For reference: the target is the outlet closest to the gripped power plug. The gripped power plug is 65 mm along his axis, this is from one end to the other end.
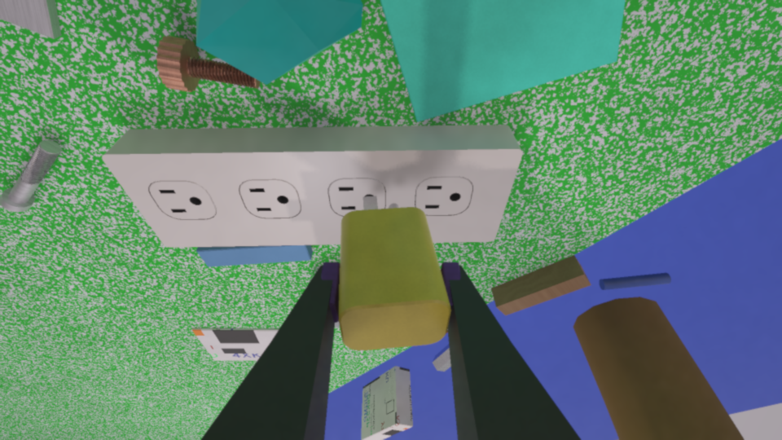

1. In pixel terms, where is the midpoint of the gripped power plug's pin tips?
(381, 207)
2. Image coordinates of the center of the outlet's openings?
(357, 198)
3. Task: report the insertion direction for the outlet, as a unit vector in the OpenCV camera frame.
[-0.02, -0.71, 0.71]
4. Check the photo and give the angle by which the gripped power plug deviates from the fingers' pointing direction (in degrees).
8
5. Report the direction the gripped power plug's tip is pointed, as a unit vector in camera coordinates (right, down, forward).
[-0.09, -0.65, 0.76]
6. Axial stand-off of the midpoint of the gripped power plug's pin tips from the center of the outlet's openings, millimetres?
10 mm
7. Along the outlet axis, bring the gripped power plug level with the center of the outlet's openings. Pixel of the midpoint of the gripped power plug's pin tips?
(381, 193)
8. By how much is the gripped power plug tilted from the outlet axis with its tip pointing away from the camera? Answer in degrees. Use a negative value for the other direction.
+5
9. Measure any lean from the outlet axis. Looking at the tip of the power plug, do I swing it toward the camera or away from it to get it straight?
Toward
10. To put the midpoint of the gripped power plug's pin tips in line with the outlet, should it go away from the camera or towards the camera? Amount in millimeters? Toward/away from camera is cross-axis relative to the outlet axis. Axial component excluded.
4 mm away
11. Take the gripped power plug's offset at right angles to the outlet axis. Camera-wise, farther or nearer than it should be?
Nearer
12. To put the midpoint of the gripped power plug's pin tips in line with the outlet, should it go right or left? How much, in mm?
12 mm left
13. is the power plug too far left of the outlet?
no
